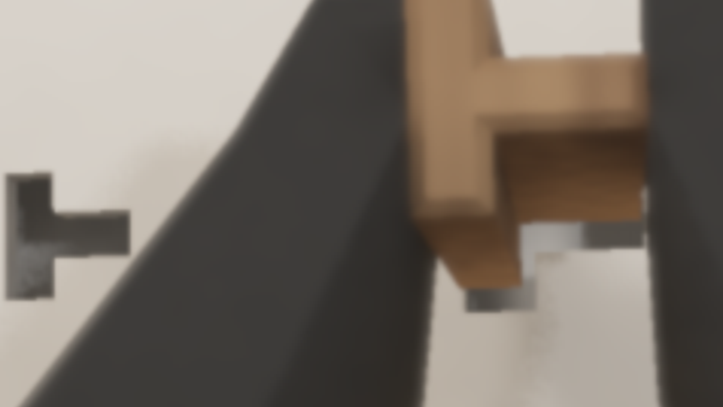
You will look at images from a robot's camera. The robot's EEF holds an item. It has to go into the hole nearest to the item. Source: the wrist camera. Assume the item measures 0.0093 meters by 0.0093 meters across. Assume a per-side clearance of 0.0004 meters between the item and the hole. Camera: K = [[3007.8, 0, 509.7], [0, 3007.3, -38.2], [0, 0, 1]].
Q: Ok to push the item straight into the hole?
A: Yes. It's lined up and straight, so push it straight in.
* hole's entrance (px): x=553, y=218
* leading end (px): x=548, y=196
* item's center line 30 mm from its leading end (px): x=533, y=119
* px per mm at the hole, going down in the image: 18.2
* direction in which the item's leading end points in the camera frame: [0.03, 0.18, 0.98]
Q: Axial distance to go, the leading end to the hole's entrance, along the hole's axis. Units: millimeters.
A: Unclear when looking along the axis: about 6 to 24 mm. A side view would settle it.
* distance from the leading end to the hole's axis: 0 mm
